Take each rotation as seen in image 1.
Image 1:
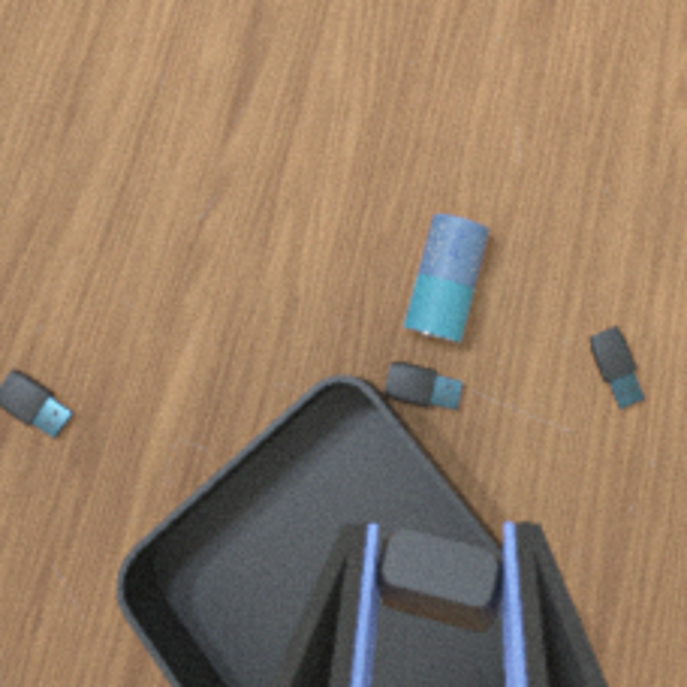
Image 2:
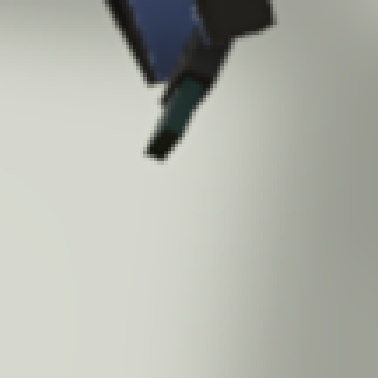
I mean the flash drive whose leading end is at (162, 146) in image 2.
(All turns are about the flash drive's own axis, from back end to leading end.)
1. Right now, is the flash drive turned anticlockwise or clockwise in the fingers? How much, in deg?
Clockwise, 14°
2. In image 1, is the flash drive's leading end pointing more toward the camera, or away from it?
Away
